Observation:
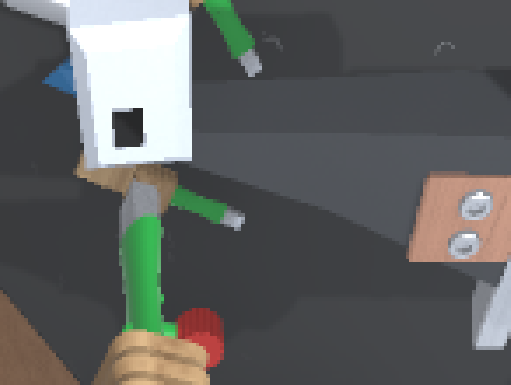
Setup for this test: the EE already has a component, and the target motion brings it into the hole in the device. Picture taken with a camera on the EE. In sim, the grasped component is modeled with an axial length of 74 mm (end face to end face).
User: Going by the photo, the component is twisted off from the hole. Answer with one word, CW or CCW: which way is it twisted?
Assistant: CW

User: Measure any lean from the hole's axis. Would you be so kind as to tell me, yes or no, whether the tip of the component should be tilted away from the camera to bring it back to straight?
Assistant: No

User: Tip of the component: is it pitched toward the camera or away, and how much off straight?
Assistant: Away, 2°

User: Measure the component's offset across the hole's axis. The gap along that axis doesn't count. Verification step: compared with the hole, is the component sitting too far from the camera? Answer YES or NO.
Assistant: YES

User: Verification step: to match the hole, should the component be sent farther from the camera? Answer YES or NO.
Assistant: NO

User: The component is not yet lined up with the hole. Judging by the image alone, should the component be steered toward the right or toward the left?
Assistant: Toward the left

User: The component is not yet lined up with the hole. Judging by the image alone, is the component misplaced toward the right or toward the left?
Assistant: Toward the right
